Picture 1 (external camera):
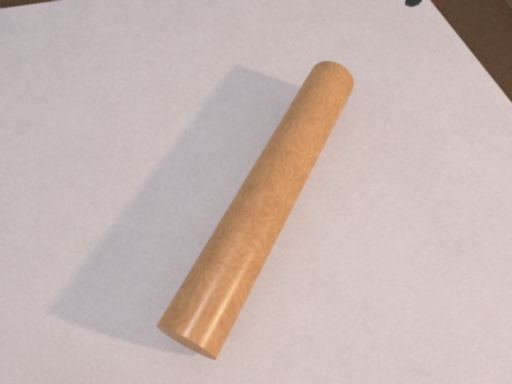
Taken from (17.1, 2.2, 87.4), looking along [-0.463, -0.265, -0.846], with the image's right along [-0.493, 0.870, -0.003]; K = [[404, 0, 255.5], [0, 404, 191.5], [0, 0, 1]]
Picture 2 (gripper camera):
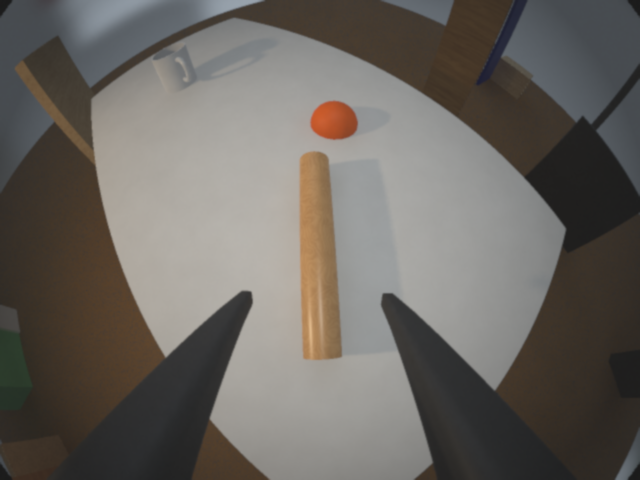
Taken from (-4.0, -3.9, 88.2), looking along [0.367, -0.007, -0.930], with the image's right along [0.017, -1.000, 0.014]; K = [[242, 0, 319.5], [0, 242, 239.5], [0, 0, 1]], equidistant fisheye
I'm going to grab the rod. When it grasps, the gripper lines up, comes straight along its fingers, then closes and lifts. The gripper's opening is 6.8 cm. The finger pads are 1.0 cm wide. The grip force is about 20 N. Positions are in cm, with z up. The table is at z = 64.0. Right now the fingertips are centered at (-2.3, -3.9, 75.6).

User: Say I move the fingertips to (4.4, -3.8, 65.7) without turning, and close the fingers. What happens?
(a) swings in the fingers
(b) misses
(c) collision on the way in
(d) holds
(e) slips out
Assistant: d

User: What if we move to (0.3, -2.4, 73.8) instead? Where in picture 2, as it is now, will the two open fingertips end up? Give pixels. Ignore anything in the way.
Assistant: (241, 258) and (348, 261)

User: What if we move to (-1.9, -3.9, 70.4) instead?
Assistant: (271, 302) and (362, 303)

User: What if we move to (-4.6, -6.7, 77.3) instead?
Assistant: (300, 346) and (444, 338)

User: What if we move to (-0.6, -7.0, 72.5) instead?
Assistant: (312, 280) and (410, 279)

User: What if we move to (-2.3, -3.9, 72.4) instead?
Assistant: (263, 304) and (367, 305)

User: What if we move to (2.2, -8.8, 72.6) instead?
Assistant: (339, 240) and (429, 242)

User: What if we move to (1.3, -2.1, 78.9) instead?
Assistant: (207, 206) and (355, 206)

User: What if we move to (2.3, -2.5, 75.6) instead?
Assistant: (238, 218) and (353, 219)
